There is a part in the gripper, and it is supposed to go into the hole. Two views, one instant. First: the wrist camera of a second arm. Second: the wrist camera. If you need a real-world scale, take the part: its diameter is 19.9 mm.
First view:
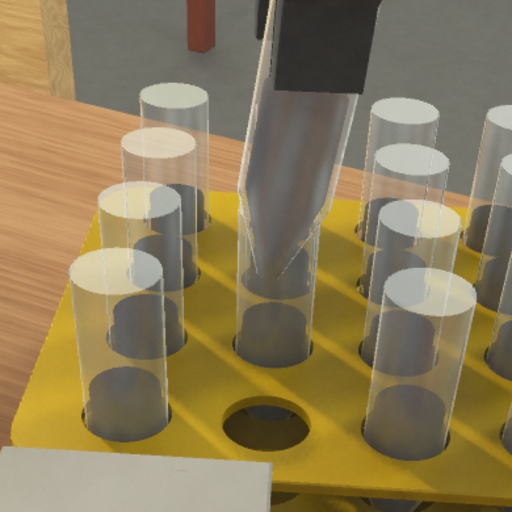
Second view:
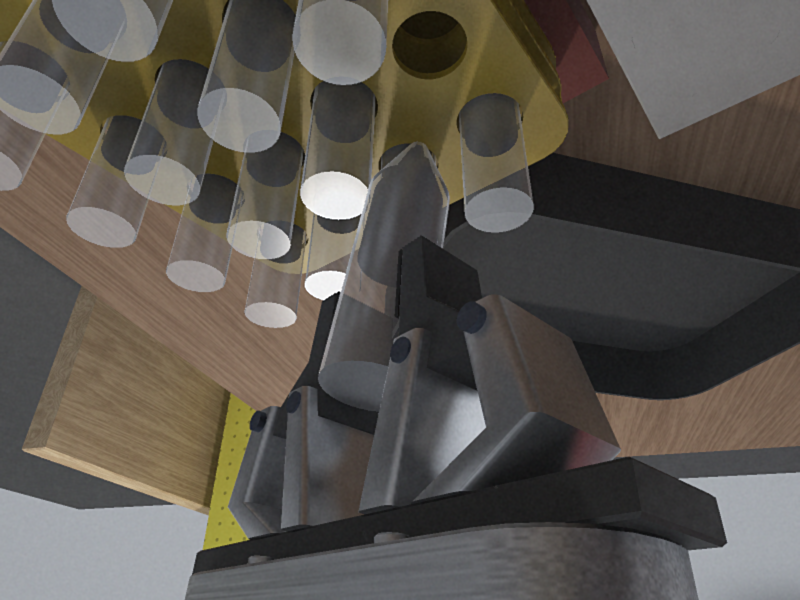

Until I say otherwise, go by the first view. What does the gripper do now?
Swing the part's rear end 9° left and 3° toward the camera, pivoting on its tip. Move the part 1.2 mm right and 5.3 mm toward the camera. Then push it straight in.
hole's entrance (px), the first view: (266, 422)
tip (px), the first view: (268, 274)
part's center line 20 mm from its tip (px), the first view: (286, 186)
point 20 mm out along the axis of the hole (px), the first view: (269, 353)
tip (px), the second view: (418, 149)
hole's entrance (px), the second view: (429, 47)
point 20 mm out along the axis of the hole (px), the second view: (430, 92)
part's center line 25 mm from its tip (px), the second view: (404, 217)
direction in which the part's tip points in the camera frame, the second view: [0.15, -0.80, 0.58]
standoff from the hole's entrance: 37.0 mm
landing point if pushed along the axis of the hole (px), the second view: (417, 60)
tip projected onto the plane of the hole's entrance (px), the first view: (262, 409)
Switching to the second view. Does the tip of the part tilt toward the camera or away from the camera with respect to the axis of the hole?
away
